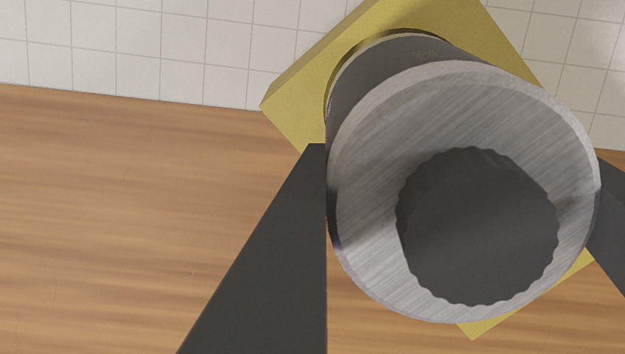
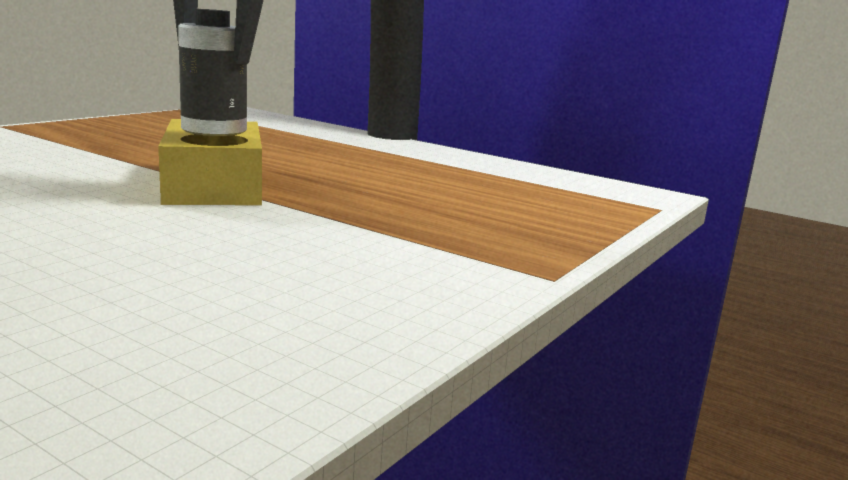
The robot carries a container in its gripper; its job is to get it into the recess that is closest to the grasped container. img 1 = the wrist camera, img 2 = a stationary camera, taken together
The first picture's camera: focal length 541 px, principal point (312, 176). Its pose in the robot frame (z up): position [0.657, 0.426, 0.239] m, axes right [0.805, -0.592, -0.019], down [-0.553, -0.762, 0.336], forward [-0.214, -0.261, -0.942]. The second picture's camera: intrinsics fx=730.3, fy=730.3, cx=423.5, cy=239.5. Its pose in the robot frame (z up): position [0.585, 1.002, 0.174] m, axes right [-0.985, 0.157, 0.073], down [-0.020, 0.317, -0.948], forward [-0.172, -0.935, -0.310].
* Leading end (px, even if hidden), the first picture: (403, 113)
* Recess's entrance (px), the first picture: (400, 108)
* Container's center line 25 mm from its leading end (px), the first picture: (415, 132)
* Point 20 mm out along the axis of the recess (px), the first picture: (409, 121)
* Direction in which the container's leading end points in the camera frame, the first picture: [0.02, -0.34, 0.94]
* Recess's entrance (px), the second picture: (214, 139)
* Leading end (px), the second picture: (214, 130)
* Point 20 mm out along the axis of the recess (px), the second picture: (214, 115)
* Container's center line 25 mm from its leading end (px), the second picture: (214, 100)
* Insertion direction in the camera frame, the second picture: [-0.07, 0.95, 0.31]
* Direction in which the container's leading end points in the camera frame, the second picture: [-0.08, 0.95, 0.31]
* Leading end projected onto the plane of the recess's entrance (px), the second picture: (214, 139)
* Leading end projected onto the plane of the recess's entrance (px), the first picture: (400, 108)
